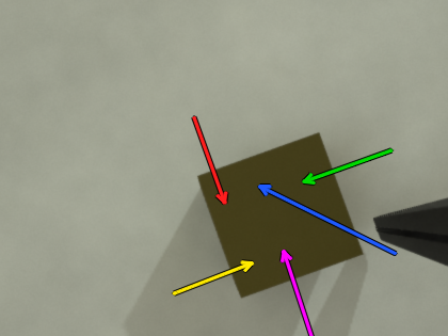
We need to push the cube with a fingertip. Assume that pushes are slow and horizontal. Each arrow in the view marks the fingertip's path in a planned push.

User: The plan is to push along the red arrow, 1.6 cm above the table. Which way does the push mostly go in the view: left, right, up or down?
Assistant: down

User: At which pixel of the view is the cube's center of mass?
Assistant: (271, 216)

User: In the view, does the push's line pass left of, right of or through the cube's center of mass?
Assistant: Left of it

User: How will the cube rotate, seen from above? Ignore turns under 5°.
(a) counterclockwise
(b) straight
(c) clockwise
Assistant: a
